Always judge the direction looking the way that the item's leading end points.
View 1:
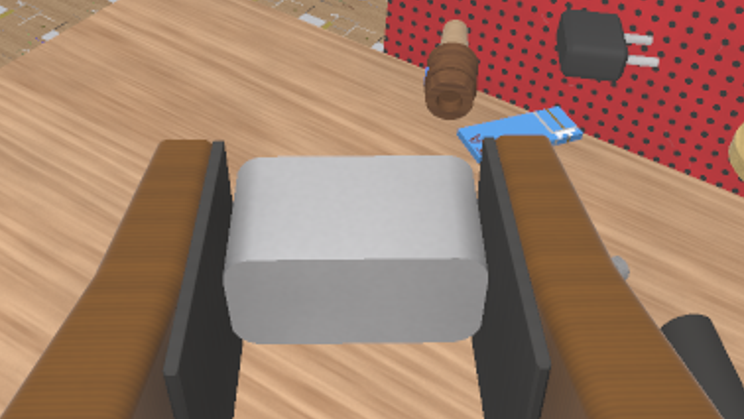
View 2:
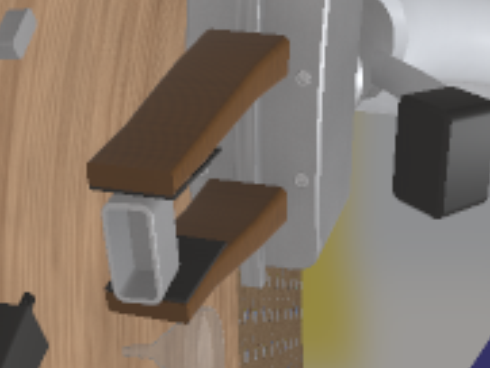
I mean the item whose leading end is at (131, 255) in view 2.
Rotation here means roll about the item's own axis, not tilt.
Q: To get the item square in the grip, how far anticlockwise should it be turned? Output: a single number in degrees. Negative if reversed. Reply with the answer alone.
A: 0
